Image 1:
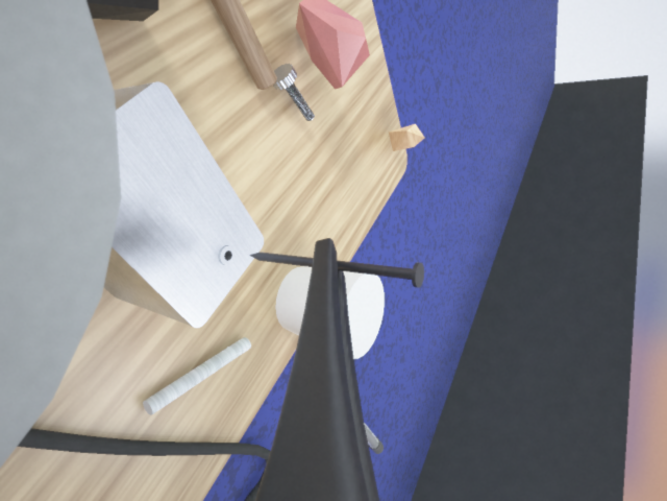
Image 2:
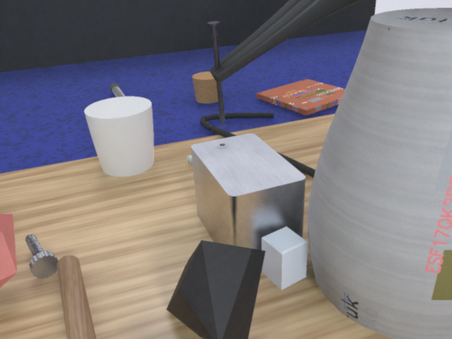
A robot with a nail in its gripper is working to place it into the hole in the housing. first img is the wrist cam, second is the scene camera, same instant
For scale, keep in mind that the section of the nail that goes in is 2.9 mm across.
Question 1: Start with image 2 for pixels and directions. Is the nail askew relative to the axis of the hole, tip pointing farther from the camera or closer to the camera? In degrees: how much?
farther, 2 degrees

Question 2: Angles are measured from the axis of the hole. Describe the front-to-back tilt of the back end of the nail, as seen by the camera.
Leaning toward the camera

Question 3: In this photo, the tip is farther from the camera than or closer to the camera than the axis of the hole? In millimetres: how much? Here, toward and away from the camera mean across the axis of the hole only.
closer, 2.7 mm
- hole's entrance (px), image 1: (228, 255)
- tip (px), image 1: (250, 255)
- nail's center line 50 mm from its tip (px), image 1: (389, 271)
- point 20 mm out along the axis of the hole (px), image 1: (270, 264)
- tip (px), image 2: (223, 126)
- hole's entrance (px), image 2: (222, 144)
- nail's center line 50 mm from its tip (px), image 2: (215, 39)
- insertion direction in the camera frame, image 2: [0.05, 0.88, 0.46]
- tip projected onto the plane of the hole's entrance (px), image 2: (224, 146)
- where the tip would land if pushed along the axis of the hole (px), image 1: (223, 250)

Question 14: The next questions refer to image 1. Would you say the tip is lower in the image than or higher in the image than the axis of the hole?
higher

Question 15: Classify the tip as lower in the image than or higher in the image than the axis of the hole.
higher

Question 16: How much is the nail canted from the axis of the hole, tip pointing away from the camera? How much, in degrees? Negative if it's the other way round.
0
